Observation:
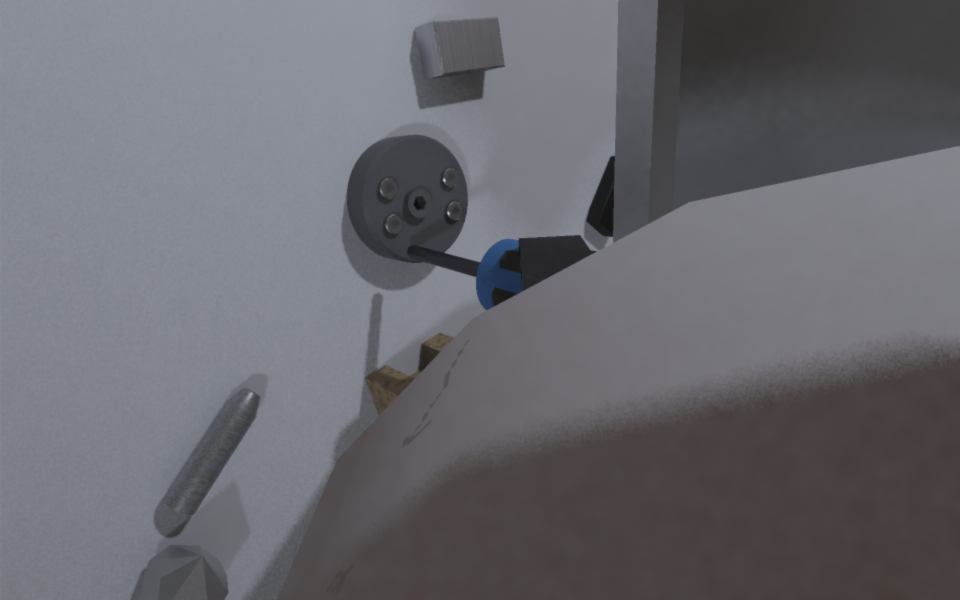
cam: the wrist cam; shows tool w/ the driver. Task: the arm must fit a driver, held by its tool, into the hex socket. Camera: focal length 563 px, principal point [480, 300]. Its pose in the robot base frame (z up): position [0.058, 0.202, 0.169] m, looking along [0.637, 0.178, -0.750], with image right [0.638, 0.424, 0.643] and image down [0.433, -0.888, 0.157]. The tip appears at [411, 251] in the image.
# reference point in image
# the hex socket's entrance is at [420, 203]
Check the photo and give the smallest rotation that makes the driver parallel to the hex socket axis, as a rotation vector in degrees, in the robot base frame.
[-2, -4, 0]
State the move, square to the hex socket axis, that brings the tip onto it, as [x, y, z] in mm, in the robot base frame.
[-3.7, 15.4, 0.0]
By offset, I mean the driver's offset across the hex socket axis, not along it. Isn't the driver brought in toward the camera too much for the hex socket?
Yes
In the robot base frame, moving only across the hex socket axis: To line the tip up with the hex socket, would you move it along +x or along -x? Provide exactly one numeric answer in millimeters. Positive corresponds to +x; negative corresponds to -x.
-3.7
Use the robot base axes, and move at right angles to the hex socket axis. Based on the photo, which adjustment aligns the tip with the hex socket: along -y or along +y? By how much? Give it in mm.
15.4 mm +y
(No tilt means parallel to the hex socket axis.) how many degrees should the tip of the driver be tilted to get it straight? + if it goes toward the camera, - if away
-3°
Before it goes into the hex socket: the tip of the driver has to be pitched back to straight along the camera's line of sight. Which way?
Away from the lens
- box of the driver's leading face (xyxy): [406, 245, 416, 257]
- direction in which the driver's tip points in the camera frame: [-0.67, -0.22, 0.71]
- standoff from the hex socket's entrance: 2.6 mm
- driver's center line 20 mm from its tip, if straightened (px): [449, 257]
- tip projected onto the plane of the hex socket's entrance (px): [407, 250]
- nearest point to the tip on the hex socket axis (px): [424, 203]
